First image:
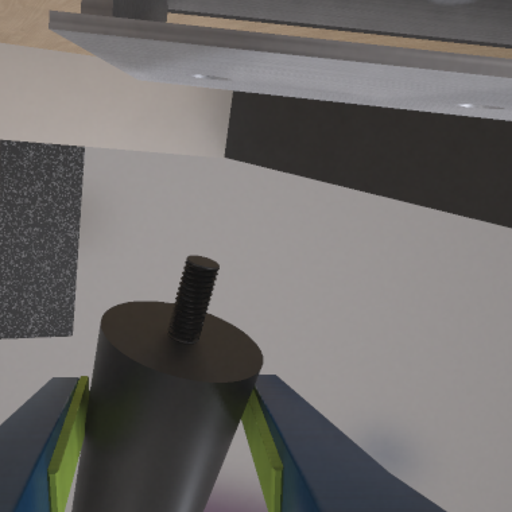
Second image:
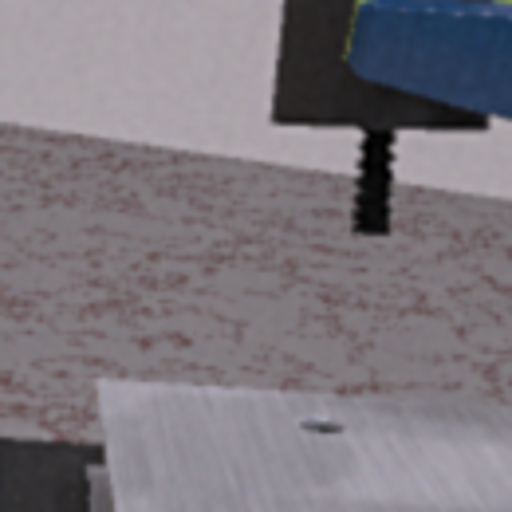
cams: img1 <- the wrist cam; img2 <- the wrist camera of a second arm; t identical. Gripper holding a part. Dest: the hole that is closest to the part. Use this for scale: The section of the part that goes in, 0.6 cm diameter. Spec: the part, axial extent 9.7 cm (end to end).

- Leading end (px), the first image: (203, 261)
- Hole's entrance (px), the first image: (208, 77)
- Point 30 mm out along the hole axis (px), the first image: (186, 262)
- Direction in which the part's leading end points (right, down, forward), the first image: [0.23, -0.91, -0.33]
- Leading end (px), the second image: (370, 234)
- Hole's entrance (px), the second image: (321, 424)
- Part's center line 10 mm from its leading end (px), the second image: (376, 159)
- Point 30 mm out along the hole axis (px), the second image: (351, 220)
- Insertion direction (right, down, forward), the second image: [-0.08, 0.92, 0.38]
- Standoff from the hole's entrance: 29 mm
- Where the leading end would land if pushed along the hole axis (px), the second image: (340, 432)
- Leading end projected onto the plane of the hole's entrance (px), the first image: (227, 78)
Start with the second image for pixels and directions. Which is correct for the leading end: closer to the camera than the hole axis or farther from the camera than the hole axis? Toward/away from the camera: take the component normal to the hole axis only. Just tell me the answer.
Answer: Closer
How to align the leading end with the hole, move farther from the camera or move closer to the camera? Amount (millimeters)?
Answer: 2 mm farther
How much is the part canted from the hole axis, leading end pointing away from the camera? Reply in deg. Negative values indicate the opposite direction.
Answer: -7
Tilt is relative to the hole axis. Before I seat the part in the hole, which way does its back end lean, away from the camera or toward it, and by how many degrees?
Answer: Away from the camera, by 7 degrees.
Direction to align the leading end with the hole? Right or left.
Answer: Left
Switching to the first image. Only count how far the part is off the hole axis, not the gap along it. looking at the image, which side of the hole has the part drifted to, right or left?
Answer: right
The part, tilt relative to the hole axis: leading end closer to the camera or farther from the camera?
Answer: Closer
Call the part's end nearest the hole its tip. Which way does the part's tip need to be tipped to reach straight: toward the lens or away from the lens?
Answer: Away from the lens, by 3°.
